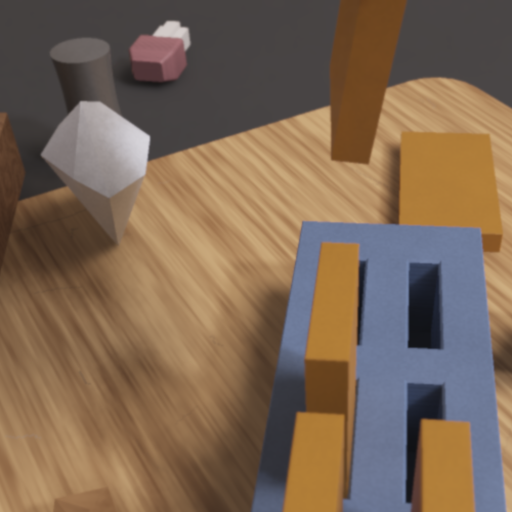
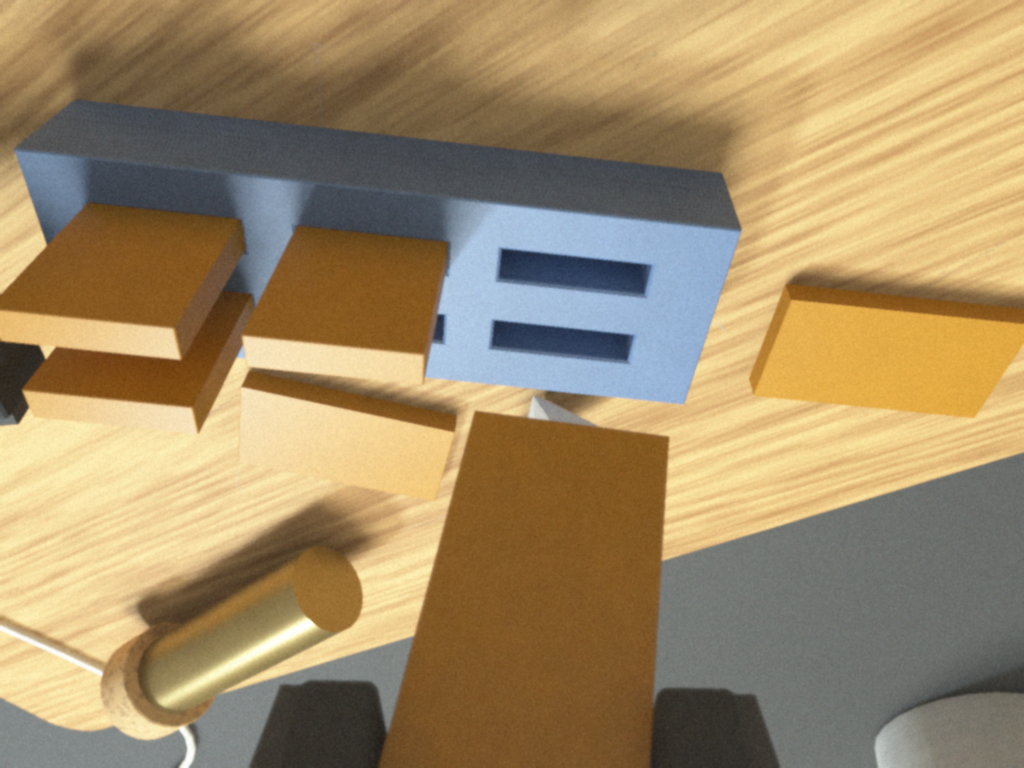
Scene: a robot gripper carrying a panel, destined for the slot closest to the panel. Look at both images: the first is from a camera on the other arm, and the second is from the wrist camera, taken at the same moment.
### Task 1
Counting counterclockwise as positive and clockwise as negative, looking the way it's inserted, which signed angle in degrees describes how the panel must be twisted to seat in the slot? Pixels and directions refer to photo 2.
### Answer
-5°
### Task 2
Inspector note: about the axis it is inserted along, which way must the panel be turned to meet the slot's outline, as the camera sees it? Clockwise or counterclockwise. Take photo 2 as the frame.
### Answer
clockwise
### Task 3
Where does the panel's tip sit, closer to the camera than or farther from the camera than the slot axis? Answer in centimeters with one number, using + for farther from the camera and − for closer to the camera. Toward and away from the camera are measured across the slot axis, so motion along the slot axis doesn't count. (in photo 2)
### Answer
-0.05
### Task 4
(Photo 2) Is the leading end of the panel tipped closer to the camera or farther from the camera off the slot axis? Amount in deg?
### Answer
8 deg closer
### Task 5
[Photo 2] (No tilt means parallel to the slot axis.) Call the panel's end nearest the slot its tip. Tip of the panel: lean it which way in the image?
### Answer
Left
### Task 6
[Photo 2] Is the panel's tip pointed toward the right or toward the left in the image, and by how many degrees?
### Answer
Toward the right, 8°
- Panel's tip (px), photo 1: (348, 112)
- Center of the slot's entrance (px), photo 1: (347, 298)
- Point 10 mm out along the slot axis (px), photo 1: (347, 262)
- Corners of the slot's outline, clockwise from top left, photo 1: (336, 257), (365, 258), (359, 343), (326, 342)
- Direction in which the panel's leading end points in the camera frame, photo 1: [-0.14, 0.61, 0.78]
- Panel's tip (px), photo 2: (569, 435)
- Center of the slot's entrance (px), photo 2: (574, 273)
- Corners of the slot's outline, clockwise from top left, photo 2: (501, 249), (652, 266), (645, 295), (498, 279)
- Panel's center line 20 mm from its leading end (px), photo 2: (550, 553)
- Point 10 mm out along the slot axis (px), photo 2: (575, 302)
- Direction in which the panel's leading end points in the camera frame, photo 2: [0.18, -0.75, 0.64]
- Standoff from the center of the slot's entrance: 4.55 cm
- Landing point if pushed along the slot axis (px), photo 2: (567, 271)
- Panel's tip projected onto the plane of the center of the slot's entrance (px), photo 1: (345, 302)
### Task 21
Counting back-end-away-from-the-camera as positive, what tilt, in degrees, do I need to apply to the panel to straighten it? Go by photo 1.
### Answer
7 degrees
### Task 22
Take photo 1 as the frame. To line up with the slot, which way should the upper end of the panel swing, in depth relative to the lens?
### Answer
Away from the lens
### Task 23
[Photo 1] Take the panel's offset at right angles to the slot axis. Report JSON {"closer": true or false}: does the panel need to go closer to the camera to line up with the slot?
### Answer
{"closer": false}
